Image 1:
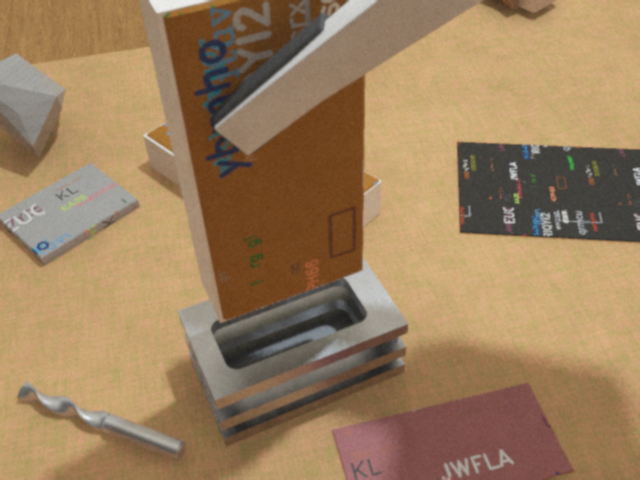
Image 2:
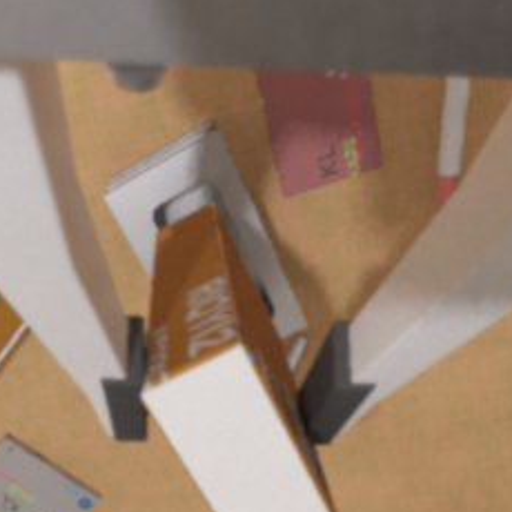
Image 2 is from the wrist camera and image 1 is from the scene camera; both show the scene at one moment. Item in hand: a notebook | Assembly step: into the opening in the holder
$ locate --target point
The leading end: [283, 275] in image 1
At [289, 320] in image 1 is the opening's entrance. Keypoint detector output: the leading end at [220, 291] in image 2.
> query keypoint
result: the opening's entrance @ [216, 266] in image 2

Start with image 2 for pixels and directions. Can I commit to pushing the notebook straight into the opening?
Yes. It's lined up and straight, so push it straight in.
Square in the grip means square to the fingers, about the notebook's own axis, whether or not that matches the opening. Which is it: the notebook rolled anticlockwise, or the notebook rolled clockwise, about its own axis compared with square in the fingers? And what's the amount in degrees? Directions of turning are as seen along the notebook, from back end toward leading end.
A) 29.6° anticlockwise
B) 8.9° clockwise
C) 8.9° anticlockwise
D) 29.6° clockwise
A
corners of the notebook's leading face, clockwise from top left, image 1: [202, 280], [339, 233], [363, 270], [221, 322]
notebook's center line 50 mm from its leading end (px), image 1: [273, 173]
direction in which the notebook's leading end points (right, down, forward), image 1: [0.02, 0.70, 0.71]
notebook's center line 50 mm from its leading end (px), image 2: [229, 347]
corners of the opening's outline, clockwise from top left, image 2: [147, 211], [211, 175], [279, 317], [220, 346]
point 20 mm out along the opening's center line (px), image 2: [218, 283]
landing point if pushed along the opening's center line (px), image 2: [216, 267]
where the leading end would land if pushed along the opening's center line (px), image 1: [288, 321]
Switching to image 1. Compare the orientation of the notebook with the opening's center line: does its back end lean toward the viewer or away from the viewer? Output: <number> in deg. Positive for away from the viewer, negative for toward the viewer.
0.0
